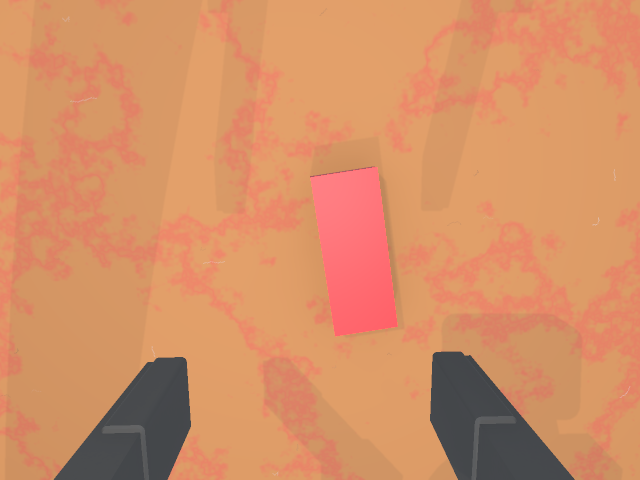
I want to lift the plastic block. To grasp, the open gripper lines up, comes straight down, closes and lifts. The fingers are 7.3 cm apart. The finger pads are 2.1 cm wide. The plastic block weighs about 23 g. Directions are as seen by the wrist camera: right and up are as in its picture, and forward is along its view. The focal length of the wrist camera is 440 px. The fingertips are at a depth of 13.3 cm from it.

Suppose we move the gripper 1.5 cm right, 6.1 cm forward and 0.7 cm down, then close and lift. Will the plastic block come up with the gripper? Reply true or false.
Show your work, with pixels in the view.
Open fingertips: (264, 361) and (429, 358)
Their height above the table: 0.7 cm
Way in: clear.
Between the pads: nothing. They close 0.4 cm to the side of it.
Answer: false

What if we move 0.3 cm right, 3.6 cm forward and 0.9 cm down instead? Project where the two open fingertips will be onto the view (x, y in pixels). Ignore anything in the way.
(224, 382) and (414, 378)

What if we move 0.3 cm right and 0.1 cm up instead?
(200, 390) and (442, 385)

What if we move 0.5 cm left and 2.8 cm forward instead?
(197, 366) and (397, 362)
